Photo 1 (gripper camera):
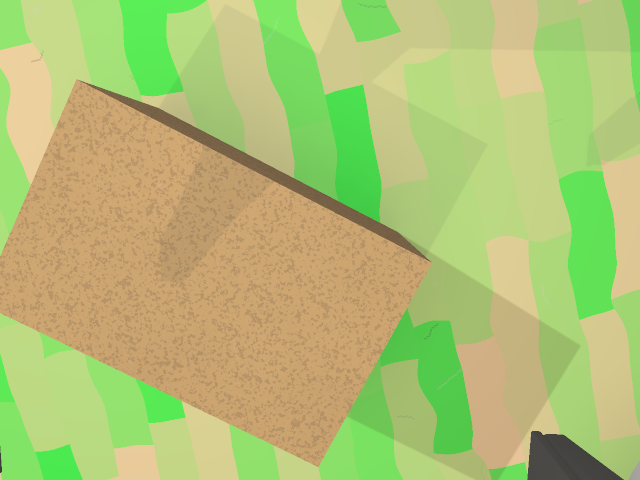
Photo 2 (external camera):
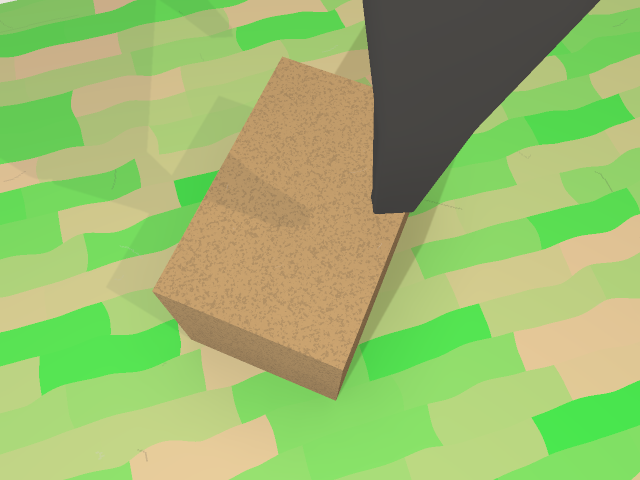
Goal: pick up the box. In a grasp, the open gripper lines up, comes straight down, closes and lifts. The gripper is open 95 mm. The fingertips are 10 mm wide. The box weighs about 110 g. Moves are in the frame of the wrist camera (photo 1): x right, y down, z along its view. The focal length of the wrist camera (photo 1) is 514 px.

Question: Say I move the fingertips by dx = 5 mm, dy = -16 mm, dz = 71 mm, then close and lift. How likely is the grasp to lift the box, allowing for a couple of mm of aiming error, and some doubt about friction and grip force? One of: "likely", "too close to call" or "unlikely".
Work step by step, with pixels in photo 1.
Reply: Open fingertips: (154, 304) and (451, 311)
Their height above the table: 38 mm
Way in: a finger hits the box at (118, 347).
Answer: unlikely
